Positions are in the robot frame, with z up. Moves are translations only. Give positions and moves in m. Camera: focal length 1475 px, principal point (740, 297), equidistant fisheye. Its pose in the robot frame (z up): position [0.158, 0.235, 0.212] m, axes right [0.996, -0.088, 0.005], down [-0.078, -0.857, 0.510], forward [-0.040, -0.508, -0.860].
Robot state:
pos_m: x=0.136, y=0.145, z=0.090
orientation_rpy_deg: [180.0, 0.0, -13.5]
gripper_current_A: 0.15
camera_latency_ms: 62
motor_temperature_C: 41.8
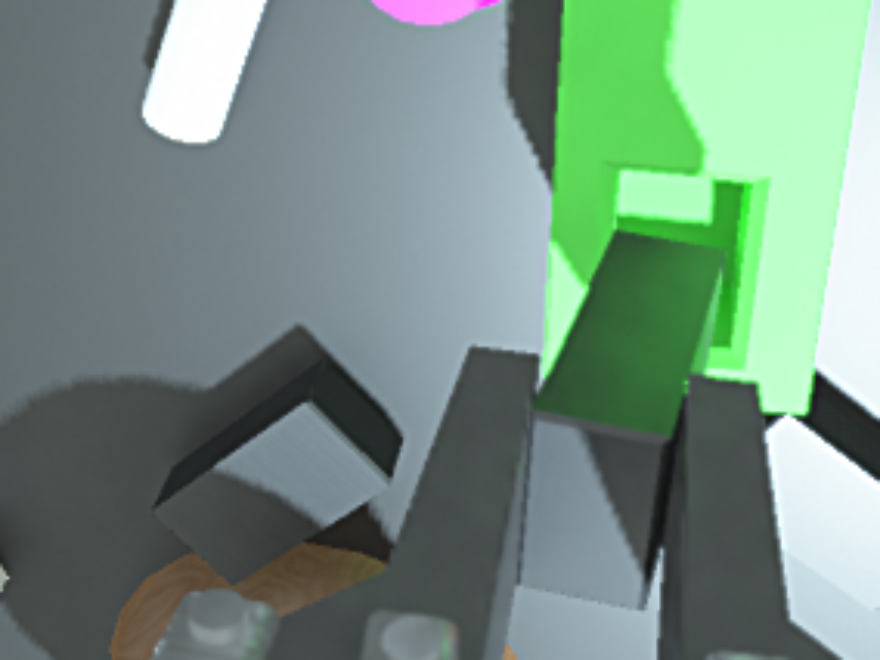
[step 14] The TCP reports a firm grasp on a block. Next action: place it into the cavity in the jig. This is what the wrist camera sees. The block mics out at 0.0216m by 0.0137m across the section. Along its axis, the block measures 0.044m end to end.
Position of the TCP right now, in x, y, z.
x=0.136, y=0.145, z=0.090
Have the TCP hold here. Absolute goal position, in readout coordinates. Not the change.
x=0.136, y=0.145, z=0.090
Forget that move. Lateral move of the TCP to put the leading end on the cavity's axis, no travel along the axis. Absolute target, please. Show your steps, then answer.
Now at x=0.136, y=0.145, z=0.090
Move by x=0.001, y=0.000, z=0.000
x: 0.136 + 0.001 = 0.137
y: 0.145 + 0.000 = 0.145
z: 0.090 + 0.000 = 0.090
Answer: x=0.137, y=0.145, z=0.090
